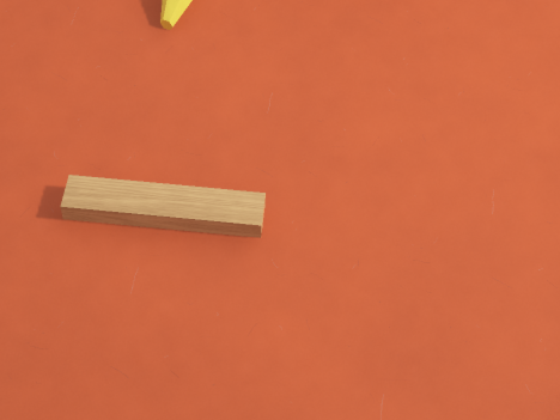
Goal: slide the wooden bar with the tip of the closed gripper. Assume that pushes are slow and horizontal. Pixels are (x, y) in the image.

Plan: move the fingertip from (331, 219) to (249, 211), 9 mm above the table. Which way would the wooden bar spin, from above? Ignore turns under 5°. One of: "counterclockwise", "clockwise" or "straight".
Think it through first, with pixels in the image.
In the image, it goes mostly left.
The center of mass is at (164, 206).
The push's line passes through the center of mass.
Pushing left, through the center of mass, slides it with almost no turn.
Answer: straight
